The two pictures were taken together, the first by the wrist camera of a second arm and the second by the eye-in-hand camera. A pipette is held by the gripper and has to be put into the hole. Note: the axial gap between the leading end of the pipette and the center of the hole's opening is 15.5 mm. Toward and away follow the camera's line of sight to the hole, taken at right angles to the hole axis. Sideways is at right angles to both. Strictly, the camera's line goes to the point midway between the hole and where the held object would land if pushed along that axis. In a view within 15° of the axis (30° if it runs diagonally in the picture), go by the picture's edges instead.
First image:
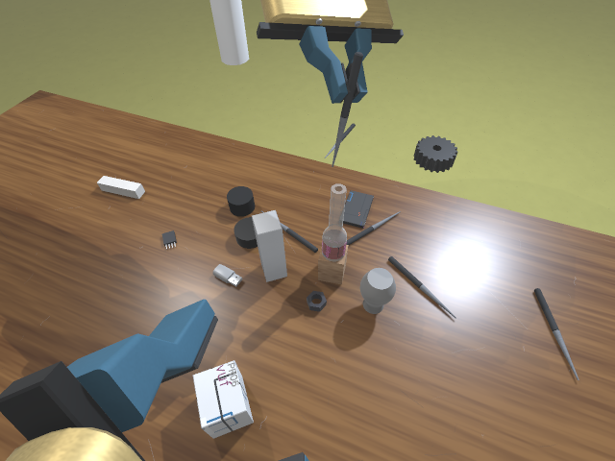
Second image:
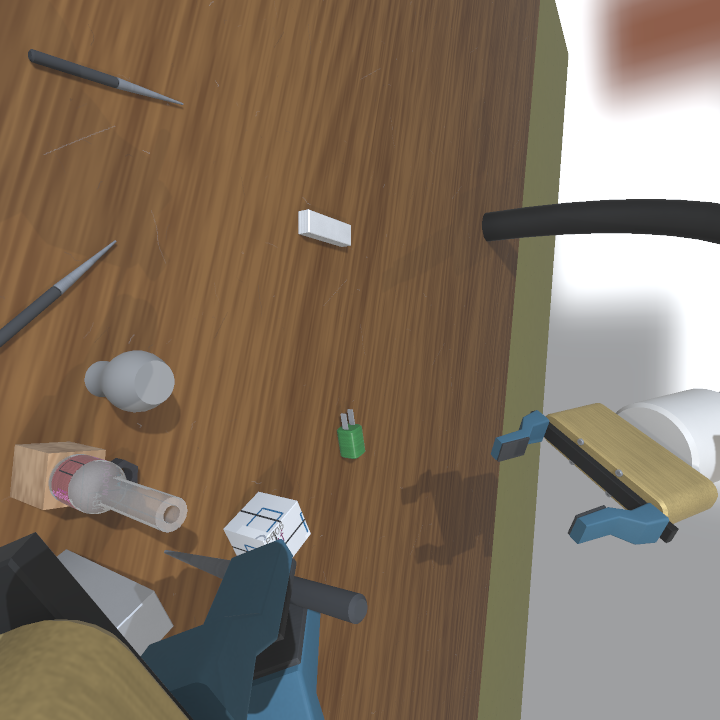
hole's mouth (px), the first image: (338,188)
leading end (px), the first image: (332,166)
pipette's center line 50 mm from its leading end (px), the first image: (344,115)
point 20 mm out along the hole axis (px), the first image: (340,171)
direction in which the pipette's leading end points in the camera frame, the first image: [-0.15, 0.71, 0.69]
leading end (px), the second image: (165,551)
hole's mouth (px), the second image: (171,514)
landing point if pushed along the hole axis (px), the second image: (144,541)
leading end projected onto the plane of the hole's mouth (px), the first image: (331,180)
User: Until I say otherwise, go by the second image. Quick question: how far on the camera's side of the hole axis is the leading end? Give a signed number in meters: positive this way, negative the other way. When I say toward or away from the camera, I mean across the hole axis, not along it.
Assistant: 0.0053
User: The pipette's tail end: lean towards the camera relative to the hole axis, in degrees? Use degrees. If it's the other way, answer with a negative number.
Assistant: 8
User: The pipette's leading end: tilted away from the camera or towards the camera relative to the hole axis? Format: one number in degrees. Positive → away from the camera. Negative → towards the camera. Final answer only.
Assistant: 8
